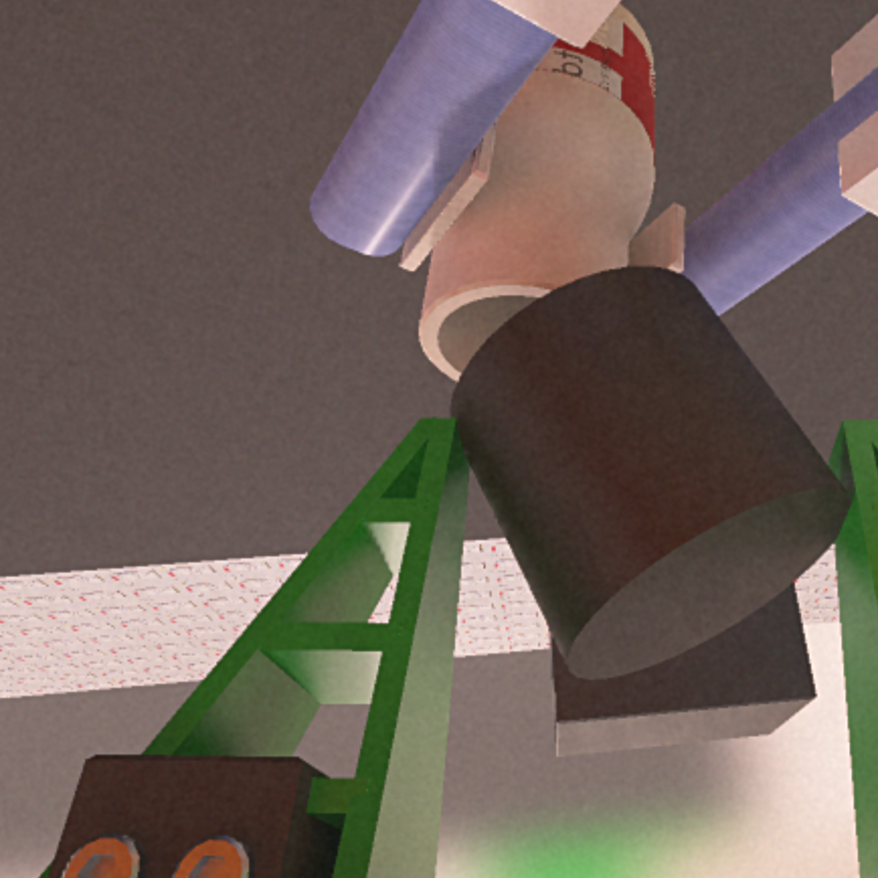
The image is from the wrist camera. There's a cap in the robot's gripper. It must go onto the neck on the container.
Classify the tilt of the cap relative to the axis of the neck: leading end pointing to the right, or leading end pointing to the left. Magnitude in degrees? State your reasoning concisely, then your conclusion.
Leading end at (581, 369)
30 mm back along its center line: (710, 581)
If it were straight, that would be at (568, 615)
The difference has a component of 139.1 px to the right
At about 9.76 px/mm, that's 139.1 / 9.76 = 14.3 mm
Its rear end leans asin(14.3 / 30) = 28° that way, so its leading end points to the left
Final answer: left, 28°
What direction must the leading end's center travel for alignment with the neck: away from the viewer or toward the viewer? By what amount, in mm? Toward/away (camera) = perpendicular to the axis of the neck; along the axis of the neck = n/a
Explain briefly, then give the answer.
Leading end at (581, 369), neck at (522, 347)
Gap along the axis ≈ 8.0 mm
Pushed straight on, it lands at (584, 315)
Its miss has a component of 37.3 px toward the viewer
Scale that way ≈ 4.62 px/mm
Offset = 37.3 / 4.62 = 8.1 mm
Final answer: away, 8.1 mm
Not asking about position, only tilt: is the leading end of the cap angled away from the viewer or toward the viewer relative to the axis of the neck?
away
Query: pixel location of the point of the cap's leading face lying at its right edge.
(700, 328)
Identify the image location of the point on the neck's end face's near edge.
(524, 285)
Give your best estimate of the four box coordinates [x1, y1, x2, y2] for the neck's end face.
[422, 285, 620, 400]
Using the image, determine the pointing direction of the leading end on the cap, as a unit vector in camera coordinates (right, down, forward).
[-0.46, -0.73, 0.50]
